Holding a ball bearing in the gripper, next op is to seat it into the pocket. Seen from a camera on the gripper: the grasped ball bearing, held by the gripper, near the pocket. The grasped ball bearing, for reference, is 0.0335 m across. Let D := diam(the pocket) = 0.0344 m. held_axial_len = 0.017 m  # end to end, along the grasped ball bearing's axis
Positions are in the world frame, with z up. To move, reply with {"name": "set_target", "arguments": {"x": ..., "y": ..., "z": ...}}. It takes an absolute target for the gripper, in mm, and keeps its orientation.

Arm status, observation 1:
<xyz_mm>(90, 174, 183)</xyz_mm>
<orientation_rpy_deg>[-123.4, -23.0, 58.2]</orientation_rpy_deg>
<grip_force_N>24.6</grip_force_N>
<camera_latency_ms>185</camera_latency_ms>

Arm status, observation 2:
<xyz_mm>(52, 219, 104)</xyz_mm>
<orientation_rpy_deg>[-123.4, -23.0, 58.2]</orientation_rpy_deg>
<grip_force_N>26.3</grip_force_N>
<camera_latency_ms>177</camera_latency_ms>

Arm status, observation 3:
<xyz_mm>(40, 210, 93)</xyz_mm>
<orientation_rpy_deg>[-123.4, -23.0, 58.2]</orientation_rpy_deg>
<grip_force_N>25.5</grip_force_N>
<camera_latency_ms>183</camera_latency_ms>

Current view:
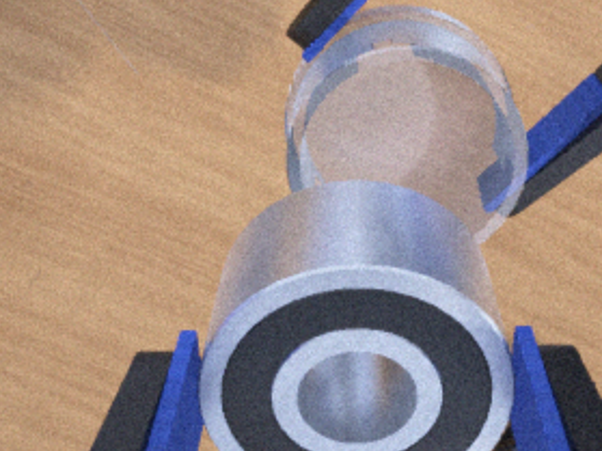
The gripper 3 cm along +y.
{"name": "set_target", "arguments": {"x": 40, "y": 240, "z": 93}}
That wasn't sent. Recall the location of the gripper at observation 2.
(52, 219, 104)
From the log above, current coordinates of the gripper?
(40, 210, 93)
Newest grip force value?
25.5 N
